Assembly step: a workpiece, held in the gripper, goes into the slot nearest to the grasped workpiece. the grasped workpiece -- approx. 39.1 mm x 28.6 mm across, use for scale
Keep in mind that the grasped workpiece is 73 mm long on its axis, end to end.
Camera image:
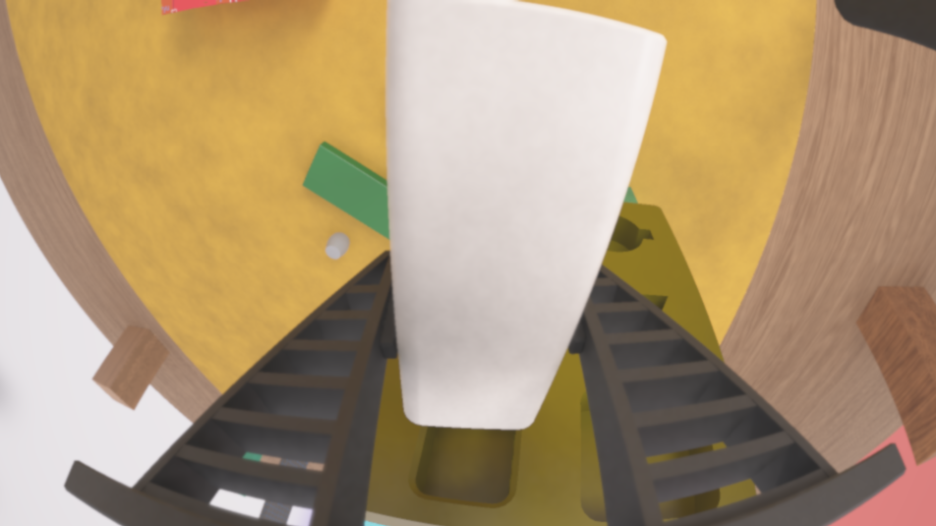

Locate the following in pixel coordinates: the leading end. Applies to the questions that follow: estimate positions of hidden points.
(470, 356)
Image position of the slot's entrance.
(468, 440)
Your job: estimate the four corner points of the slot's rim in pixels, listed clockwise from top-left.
(435, 385), (519, 393), (508, 503), (411, 490)
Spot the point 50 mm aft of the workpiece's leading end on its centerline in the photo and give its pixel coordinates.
(498, 156)
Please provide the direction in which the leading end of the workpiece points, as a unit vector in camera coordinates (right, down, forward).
[-0.07, 0.74, 0.67]
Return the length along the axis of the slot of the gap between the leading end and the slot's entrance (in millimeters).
44 mm
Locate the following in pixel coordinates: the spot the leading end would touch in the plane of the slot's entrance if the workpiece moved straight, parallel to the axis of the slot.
(475, 433)
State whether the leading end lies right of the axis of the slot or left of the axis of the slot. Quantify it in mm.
right, 3 mm
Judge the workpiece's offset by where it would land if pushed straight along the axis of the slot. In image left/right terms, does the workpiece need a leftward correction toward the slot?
Yes
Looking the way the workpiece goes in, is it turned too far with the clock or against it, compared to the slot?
Against it
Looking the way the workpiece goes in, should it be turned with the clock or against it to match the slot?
With it
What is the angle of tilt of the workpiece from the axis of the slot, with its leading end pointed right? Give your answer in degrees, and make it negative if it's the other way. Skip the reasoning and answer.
-7.5
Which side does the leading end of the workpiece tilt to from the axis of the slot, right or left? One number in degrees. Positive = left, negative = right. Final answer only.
7.5
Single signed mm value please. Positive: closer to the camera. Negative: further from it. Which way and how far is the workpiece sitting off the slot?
-3
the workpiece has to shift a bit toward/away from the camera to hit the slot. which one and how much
toward, 3 mm
